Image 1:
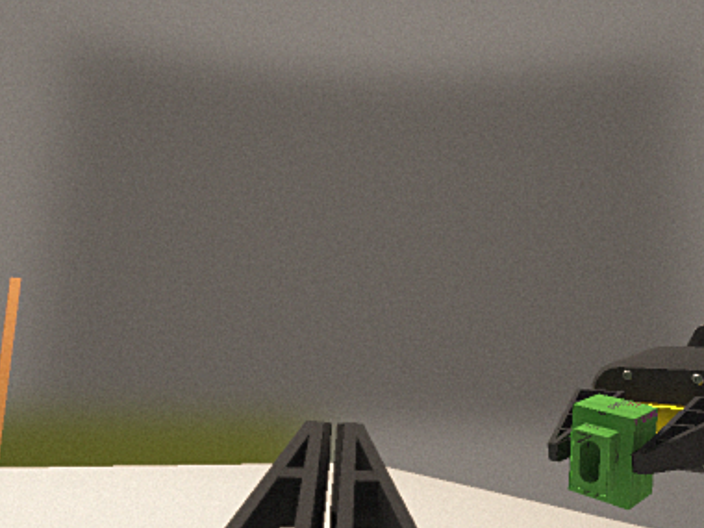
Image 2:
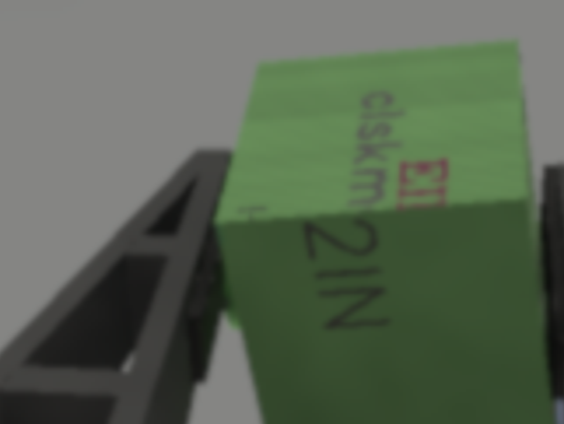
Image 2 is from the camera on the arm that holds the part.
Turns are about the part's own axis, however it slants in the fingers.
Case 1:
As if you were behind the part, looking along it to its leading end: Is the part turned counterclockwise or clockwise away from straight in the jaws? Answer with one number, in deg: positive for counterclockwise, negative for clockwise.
+9
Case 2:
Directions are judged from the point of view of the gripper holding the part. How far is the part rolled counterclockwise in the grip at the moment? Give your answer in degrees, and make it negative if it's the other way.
+9
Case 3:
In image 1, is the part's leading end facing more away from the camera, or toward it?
toward
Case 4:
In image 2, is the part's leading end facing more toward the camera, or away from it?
away
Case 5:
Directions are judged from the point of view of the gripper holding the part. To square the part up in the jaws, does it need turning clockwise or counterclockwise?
clockwise
